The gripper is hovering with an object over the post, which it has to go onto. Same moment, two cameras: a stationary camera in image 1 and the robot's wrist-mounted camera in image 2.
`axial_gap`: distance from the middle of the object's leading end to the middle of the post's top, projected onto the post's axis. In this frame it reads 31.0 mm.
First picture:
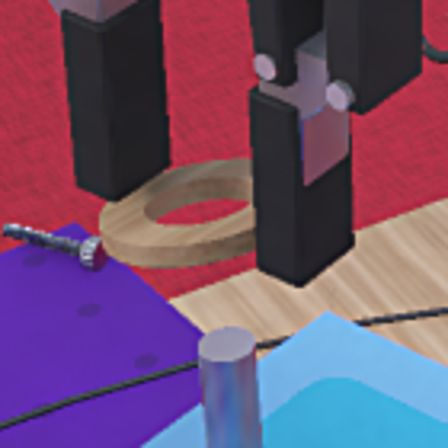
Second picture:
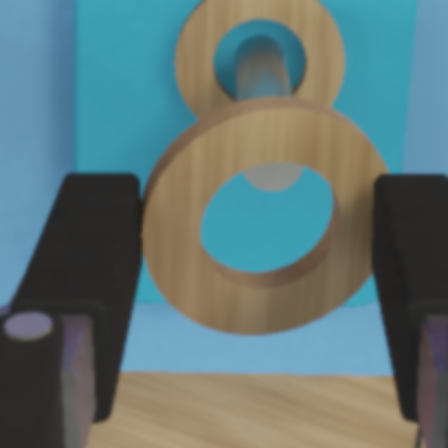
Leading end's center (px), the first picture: (204, 223)
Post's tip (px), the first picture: (226, 344)
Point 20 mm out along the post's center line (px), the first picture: (219, 253)
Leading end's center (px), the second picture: (264, 211)
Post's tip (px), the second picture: (272, 162)
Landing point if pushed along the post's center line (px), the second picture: (256, 130)
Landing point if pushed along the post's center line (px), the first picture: (216, 365)
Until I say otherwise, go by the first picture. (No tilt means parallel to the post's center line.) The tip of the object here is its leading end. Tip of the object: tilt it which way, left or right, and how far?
4.0° to the left
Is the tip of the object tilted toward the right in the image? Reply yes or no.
yes
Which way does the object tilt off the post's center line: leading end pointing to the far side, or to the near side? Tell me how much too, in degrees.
Near side, 10.9°
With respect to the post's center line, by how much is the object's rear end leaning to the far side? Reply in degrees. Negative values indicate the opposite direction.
10.9
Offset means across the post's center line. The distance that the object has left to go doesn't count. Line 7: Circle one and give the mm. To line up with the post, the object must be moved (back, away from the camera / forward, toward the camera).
Back, away from the camera, 6 mm
